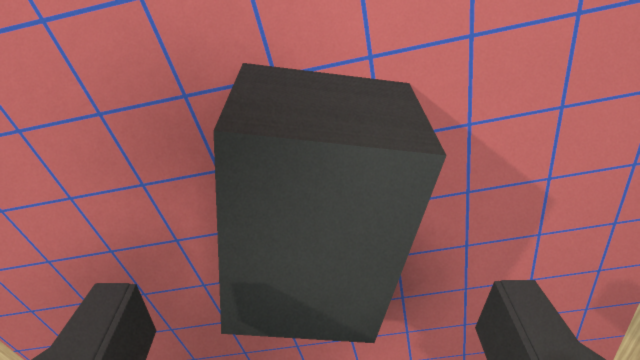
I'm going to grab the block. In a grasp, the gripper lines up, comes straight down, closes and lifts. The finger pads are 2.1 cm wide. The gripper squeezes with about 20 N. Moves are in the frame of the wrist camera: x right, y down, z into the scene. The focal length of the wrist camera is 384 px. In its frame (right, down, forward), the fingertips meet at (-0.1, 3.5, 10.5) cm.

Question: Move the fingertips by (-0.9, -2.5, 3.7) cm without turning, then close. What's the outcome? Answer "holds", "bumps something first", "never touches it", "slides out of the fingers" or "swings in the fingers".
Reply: holds

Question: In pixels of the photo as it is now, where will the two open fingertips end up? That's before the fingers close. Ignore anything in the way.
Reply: (169, 206) and (417, 204)

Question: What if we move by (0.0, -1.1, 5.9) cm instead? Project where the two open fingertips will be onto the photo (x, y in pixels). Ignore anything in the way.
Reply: (209, 236) and (424, 234)

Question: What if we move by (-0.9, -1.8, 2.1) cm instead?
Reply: (149, 232) and (429, 230)

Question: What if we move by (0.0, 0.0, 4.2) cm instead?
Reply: (196, 270) and (437, 269)
